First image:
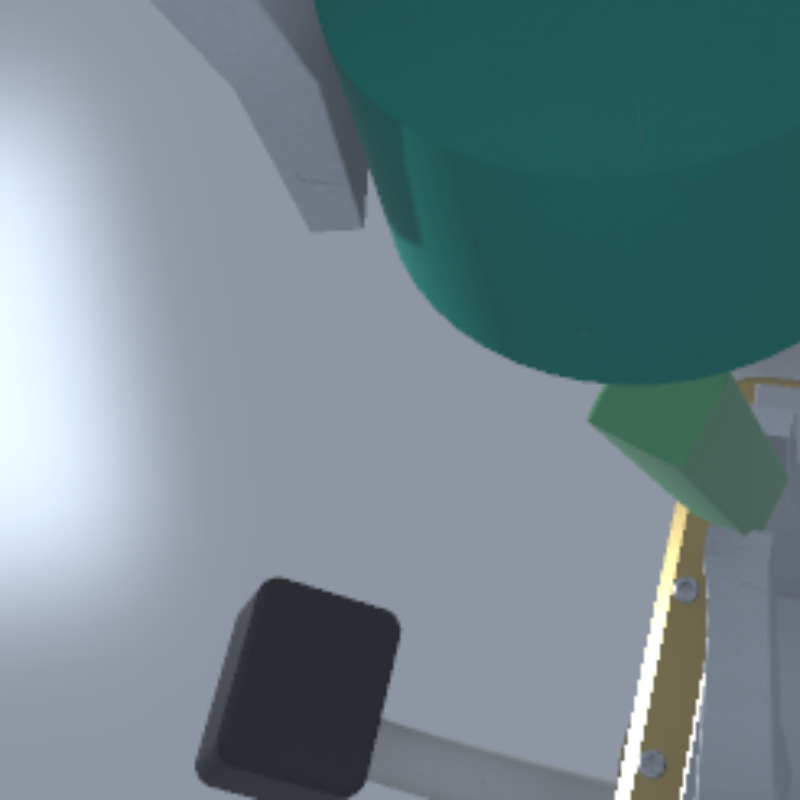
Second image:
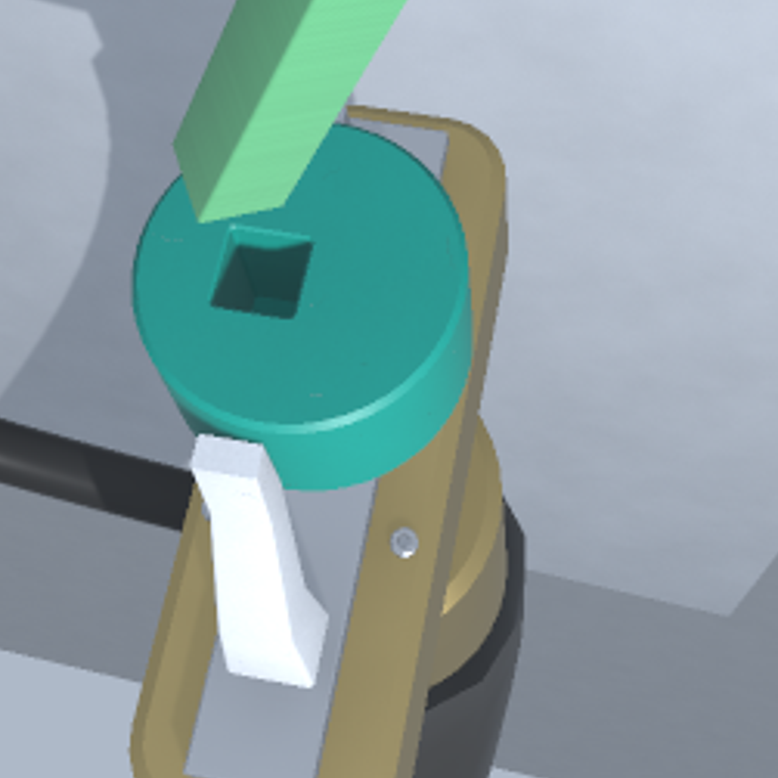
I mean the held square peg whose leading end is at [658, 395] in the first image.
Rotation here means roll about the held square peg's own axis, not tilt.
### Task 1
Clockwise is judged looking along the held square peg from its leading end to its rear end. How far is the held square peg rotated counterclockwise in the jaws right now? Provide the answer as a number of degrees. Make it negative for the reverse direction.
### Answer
-20

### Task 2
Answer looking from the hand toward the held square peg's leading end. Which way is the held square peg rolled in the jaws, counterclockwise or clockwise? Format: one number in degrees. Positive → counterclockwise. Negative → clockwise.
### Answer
20

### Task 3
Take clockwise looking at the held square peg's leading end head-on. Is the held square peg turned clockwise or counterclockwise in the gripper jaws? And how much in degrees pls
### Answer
Clockwise, 20 degrees
